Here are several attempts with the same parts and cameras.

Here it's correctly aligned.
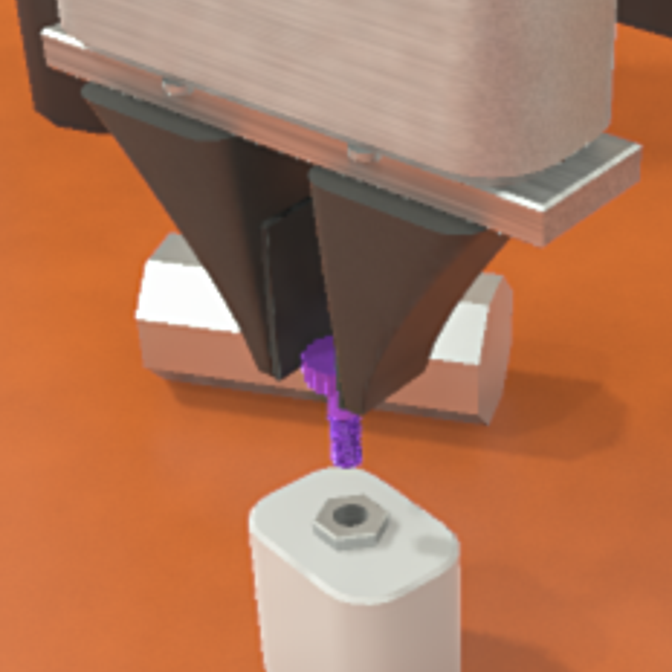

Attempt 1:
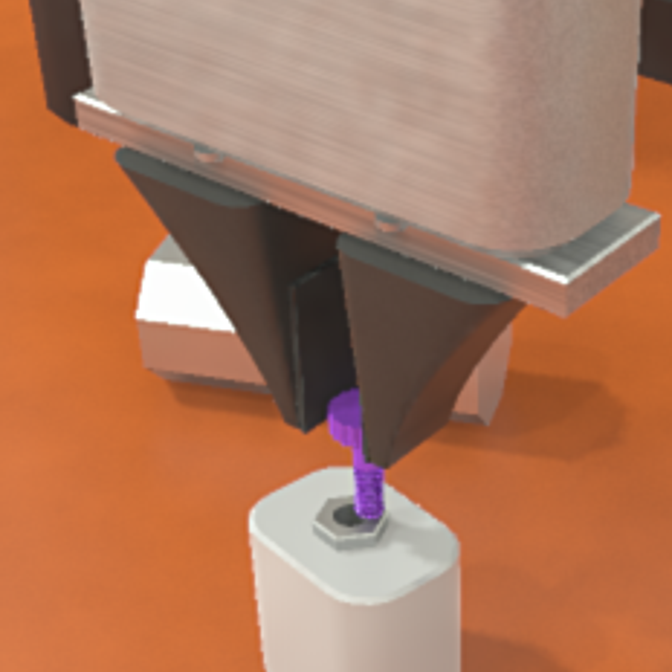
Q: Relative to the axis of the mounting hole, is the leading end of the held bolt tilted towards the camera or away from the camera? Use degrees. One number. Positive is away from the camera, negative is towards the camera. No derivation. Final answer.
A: -1
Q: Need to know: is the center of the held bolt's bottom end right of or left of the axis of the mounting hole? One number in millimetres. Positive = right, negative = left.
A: 3.3
